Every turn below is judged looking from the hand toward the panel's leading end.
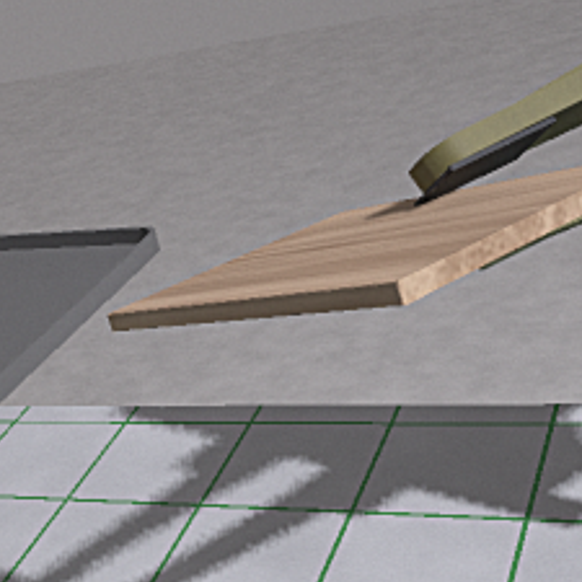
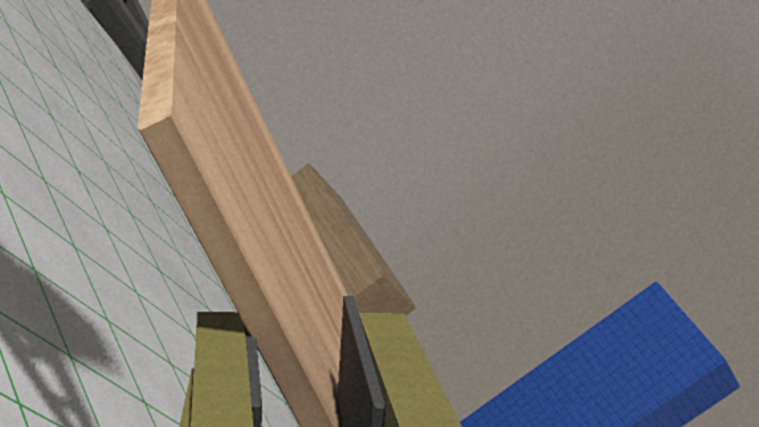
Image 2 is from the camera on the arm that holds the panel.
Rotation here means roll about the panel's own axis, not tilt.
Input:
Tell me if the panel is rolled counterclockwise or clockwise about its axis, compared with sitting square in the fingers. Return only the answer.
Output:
counterclockwise
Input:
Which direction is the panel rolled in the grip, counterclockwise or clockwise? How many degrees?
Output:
26.4 deg counterclockwise
